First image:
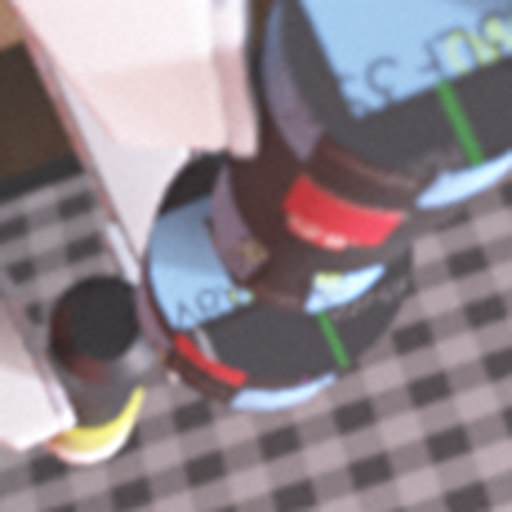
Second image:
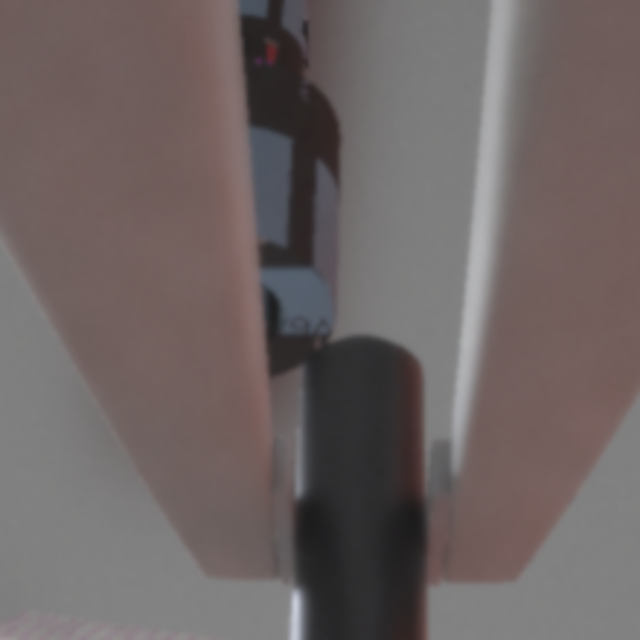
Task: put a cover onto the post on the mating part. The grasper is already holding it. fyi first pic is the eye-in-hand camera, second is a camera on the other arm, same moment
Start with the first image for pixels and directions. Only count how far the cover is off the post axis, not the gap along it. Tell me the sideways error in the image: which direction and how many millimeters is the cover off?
Right, 12.8 mm
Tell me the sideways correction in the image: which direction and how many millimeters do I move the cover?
Left, 12.8 mm
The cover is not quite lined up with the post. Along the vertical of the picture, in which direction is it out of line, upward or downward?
Upward
